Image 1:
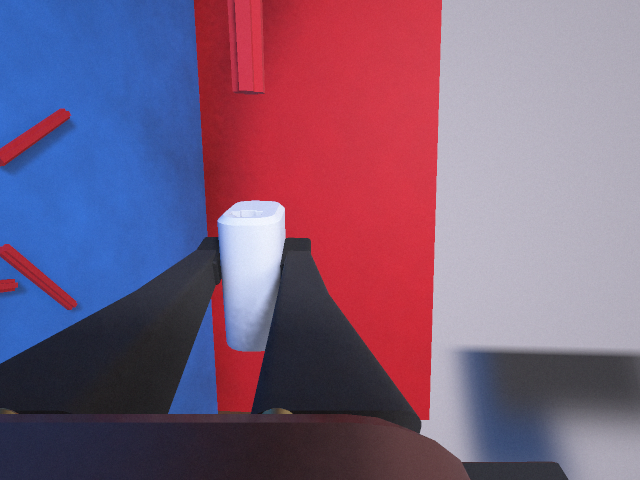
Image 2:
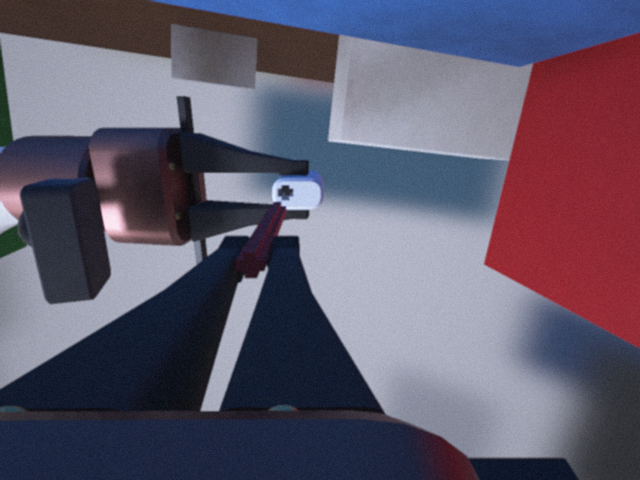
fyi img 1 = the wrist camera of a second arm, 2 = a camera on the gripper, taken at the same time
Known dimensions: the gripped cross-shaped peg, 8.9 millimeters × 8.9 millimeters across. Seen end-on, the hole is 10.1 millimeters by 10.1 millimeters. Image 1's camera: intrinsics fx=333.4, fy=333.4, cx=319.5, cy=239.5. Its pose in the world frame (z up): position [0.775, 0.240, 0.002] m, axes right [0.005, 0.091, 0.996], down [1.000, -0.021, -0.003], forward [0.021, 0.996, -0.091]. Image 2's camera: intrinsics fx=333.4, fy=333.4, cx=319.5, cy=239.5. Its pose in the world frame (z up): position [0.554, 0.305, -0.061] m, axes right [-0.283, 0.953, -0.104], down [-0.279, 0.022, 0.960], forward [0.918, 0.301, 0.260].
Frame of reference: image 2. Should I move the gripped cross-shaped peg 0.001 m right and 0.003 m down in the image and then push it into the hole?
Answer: No. That move goes the wrong way. Shift the gripped cross-shaped peg 0.001 m right and 0.003 m up in the image. Then guide it straight in.
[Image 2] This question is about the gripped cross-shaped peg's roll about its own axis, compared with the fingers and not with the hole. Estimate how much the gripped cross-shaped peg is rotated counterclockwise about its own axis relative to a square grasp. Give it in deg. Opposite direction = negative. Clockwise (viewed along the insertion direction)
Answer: 0
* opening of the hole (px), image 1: (246, 213)
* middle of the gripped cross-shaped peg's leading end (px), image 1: (249, 92)
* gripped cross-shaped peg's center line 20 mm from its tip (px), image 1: (245, 15)
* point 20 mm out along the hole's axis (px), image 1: (242, 150)
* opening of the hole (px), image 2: (285, 192)
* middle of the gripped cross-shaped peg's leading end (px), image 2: (278, 209)
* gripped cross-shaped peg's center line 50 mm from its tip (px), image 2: (264, 236)
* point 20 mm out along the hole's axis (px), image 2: (282, 198)
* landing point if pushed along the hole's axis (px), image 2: (284, 197)
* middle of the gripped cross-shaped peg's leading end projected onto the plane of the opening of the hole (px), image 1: (254, 213)
